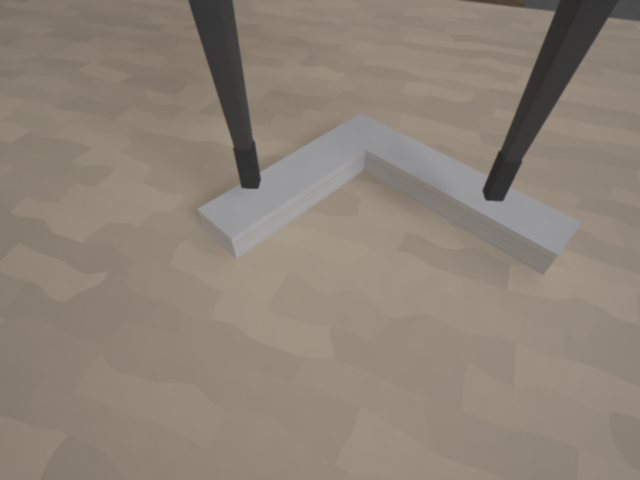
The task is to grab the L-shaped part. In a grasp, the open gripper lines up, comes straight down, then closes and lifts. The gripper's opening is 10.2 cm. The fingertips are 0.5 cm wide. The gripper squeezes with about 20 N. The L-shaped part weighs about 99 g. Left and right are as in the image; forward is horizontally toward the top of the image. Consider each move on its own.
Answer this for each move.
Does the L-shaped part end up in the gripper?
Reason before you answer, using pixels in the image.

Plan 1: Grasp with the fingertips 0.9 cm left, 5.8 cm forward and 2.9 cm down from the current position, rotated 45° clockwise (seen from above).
Open fingertips: [292, 127] and [406, 206]
Their height above the table: 0.6 cm
Way in: clear.
The fingers overlap it by 1.0 cm from their tips.
Width at the pads: 2.8 cm
Once gripped, the pads press on it about 5° from head-on.
Weight: about 99 g
Center of mass: [377, 184], 3.4 cm horizontally from the middle of where it's gripped
The pads can hold that.
Answer: Yes

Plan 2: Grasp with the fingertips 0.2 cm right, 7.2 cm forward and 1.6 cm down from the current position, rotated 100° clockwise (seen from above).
Open fingertips: [341, 185] and [374, 91]
Their height above the table: 1.9 cm
Way in: clear.
Between the pads: nothing. They close 0.3 cm short of it.
Answer: No

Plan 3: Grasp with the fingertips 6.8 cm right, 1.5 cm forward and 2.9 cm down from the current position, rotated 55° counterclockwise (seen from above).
Open fingertips: [443, 270] and [523, 165]
Their height above the table: 0.6 cm
Way in: clear.
The fingers overlap it by 1.0 cm from their tips.
Width at the pads: 2.8 cm
Once gripped, the pads press on it about 5° from head-on.
Weight: about 99 g
Center of mass: [377, 184], 6.2 cm horizontally from the middle of where it's gripped
The pads can hold that.
Answer: Yes
